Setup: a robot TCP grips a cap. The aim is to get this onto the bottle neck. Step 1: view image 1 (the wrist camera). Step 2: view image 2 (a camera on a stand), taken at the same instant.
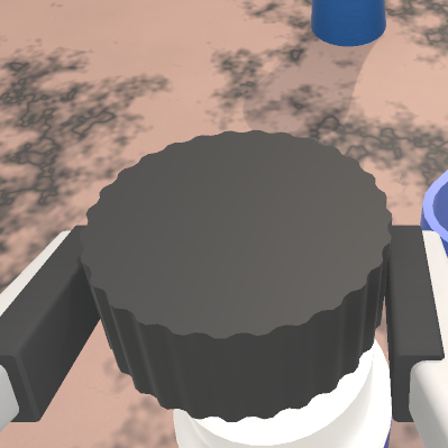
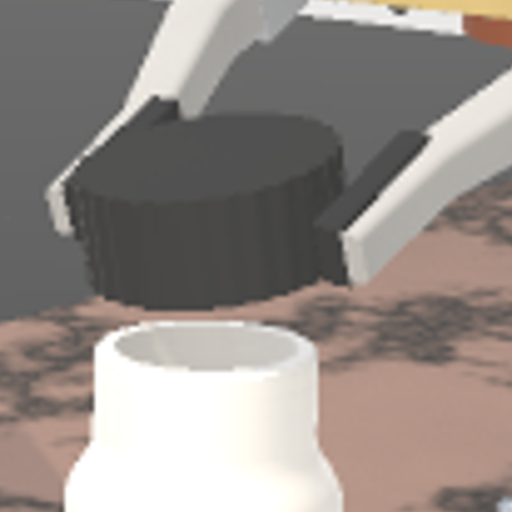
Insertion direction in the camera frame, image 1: [0.00, 0.67, 0.75]
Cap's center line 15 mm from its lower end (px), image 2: [209, 183]
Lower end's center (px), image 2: [219, 261]
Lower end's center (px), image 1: [249, 297]
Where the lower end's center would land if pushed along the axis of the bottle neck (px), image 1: [259, 338]
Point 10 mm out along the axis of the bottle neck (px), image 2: [207, 293]

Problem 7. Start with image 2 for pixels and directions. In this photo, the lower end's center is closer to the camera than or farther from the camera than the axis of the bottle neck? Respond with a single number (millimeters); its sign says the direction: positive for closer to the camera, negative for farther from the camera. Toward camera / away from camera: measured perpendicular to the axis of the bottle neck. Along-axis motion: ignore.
1
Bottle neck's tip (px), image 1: [272, 337]

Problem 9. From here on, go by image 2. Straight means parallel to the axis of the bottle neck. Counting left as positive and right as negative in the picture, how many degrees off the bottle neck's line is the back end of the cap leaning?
8°

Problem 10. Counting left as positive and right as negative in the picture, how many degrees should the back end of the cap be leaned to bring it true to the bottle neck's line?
-8°
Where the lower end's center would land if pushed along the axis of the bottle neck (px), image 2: [217, 348]

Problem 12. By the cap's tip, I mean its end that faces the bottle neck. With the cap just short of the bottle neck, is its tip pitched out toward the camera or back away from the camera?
Back away from the camera
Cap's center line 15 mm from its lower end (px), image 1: [244, 237]
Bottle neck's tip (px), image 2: [206, 346]
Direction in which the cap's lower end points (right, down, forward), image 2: [0.16, 0.92, 0.37]
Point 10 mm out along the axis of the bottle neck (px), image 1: [266, 313]
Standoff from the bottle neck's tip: 16 mm
